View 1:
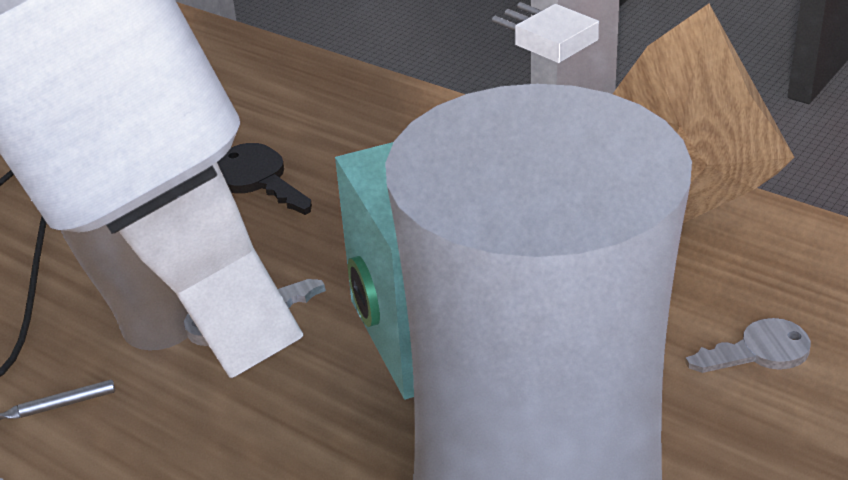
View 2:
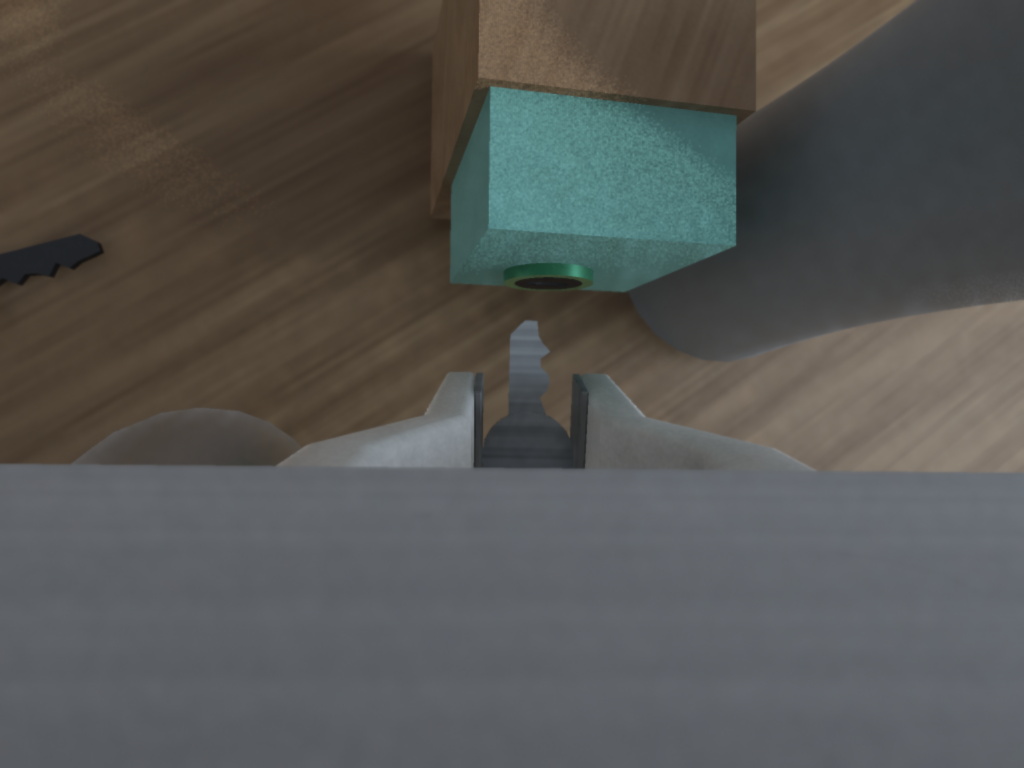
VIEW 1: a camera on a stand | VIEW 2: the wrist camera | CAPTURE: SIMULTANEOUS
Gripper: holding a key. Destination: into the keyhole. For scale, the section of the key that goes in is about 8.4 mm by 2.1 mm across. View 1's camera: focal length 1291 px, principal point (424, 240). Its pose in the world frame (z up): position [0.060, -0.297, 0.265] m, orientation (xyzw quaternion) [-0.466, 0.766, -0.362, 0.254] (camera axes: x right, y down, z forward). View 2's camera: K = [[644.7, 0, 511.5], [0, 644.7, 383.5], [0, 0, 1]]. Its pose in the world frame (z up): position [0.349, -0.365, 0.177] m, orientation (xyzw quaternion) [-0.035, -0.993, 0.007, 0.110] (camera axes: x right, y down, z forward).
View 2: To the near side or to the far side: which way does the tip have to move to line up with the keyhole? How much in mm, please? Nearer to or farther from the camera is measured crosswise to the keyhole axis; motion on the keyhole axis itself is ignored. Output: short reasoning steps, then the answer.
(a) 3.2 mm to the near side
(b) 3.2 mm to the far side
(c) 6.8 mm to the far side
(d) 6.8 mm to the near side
View 2: tip at (530, 321), keyhole at (548, 283)
View 1: tip at (323, 285), keyhole at (359, 292)
Let g be the gap along the axis, d the offset away from view 2's camera, and s the offset to the right in view 2
s ≈ -3.6 mm
In view 2 it looks 7.7 mm out along the axis: 0.98 g + 0.18 d = 7.7
In view 1 it looks -4.4 mm across the axis (down is positive): 0.9 d + 0.43 s = -4.4
Solving: g = 8.4 mm, d = -3.2 mm
Answer: b

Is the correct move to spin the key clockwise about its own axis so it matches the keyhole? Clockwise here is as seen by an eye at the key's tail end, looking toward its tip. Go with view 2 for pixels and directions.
Yes

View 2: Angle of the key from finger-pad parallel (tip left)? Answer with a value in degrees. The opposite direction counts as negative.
-1

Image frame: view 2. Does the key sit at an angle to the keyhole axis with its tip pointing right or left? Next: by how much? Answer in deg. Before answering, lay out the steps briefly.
Tip at (530, 321)
20 mm back along its center line: (528, 417)
If it were straight, that would be at (529, 417)
The difference has a component of 1.5 px left
At about 4.82 px/mm, that's 1.5 / 4.82 = 0.3 mm
Its tail end leans asin(0.3 / 20) = 1° that way, so its tip points right
Answer: Right, 1°

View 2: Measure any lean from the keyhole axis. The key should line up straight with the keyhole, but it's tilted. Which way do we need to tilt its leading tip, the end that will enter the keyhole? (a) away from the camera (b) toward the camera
a

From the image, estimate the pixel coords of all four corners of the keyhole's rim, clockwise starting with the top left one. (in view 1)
(353, 278), (364, 298), (365, 306), (354, 286)

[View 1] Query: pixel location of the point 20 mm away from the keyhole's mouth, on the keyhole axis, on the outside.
(287, 313)

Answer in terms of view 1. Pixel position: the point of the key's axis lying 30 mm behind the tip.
(215, 322)

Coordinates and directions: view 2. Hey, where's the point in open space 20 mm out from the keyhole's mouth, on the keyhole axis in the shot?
(547, 377)

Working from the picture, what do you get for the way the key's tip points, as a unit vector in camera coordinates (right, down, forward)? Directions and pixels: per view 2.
[0.02, -1.00, -0.04]

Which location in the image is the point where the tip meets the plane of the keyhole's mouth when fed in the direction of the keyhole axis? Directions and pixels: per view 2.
(531, 280)

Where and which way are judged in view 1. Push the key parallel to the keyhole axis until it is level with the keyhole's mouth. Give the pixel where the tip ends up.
(353, 277)

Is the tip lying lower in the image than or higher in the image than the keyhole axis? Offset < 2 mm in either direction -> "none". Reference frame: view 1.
Higher

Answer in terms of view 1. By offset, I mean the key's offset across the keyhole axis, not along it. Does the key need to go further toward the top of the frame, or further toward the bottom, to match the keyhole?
Further toward the bottom
